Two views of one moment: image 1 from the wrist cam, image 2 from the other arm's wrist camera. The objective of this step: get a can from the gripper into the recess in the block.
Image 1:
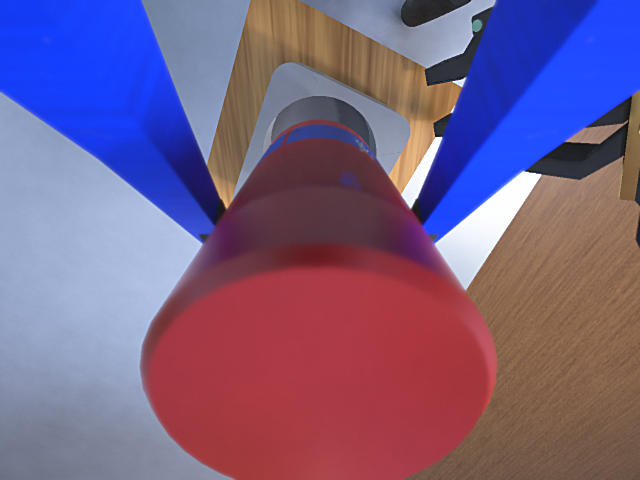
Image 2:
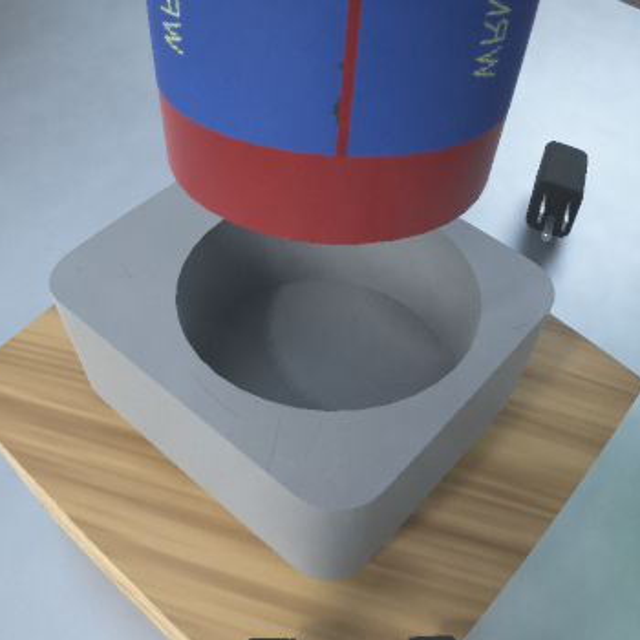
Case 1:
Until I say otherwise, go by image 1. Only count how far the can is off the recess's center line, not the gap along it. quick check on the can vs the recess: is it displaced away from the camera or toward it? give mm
away from the camera, 1.2 mm
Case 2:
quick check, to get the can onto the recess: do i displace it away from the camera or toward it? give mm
toward the camera, 1.2 mm
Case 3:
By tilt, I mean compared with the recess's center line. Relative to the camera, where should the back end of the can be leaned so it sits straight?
Away from the camera
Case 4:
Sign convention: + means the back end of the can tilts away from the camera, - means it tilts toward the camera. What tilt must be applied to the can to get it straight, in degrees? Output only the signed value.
+2
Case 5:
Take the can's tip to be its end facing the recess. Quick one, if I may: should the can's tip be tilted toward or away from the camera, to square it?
Toward
